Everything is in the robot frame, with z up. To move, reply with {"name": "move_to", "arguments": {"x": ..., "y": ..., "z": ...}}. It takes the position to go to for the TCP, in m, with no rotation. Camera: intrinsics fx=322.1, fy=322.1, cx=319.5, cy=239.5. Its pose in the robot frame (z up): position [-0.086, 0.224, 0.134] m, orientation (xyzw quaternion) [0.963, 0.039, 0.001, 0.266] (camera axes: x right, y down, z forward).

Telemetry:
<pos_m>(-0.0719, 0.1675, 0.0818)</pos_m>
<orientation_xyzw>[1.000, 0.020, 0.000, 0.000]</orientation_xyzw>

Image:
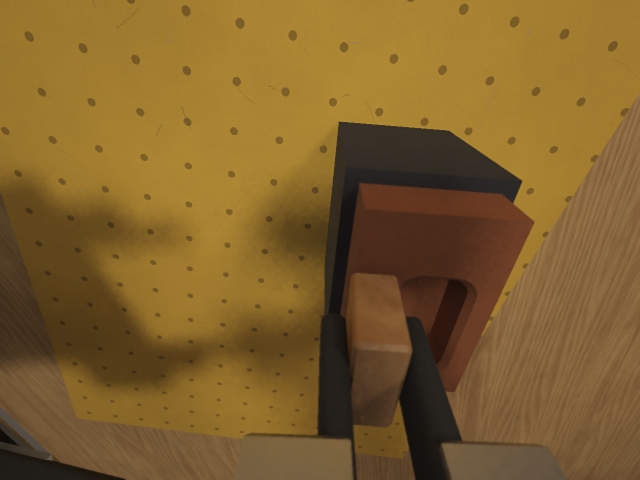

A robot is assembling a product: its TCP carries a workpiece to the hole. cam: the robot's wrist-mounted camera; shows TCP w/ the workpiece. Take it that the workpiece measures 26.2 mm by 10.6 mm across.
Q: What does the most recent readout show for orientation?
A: [1.000, 0.020, 0.000, 0.000]

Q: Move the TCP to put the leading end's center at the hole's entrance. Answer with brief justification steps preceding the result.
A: Now at (-0.0719, 0.1675, 0.0818)
Move by (0.0161, -0.0068, -0.0017)
x: -0.0719 + 0.0161 = -0.0558
y: 0.1675 - 0.0068 = 0.1607
z: 0.0818 - 0.0017 = 0.0801
So: {"name": "move_to", "arguments": {"x": -0.0558, "y": 0.1607, "z": 0.0801}}
